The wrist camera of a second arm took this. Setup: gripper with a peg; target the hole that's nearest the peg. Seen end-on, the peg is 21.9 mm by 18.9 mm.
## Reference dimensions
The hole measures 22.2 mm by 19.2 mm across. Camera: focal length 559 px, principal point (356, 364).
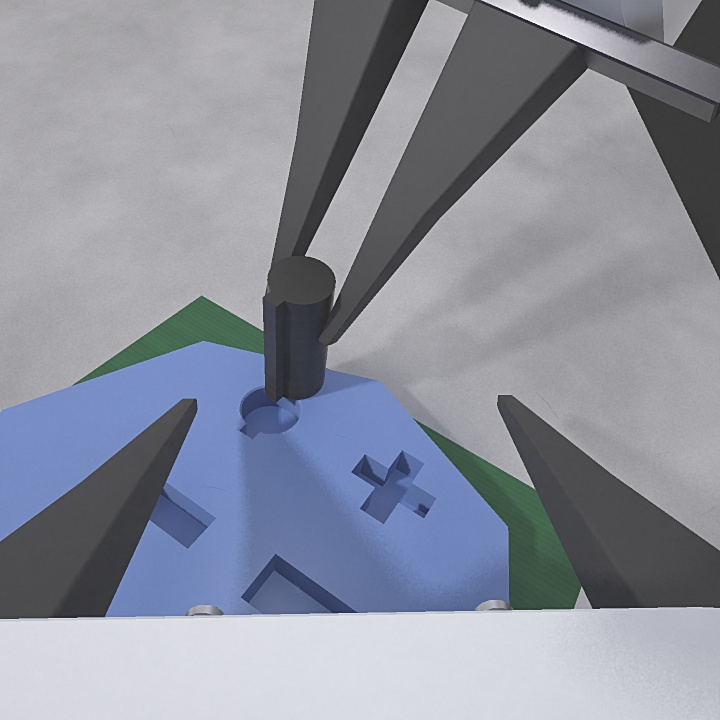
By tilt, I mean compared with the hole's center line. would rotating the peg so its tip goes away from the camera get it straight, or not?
no
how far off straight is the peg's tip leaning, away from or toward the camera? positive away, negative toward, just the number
+5.6°
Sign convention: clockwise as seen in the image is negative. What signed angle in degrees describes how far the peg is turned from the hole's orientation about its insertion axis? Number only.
-7.0
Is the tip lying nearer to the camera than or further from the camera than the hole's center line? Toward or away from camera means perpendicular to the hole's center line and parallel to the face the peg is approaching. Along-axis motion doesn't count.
Further
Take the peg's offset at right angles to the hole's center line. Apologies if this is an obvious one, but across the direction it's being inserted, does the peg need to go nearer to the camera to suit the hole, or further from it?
nearer
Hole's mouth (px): (271, 408)
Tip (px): (296, 376)
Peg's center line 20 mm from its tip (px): (298, 339)
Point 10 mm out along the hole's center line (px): (272, 388)
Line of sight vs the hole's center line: 37.8 degrees
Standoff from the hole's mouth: 1.4 mm
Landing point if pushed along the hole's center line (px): (296, 379)
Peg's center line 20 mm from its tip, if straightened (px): (300, 335)
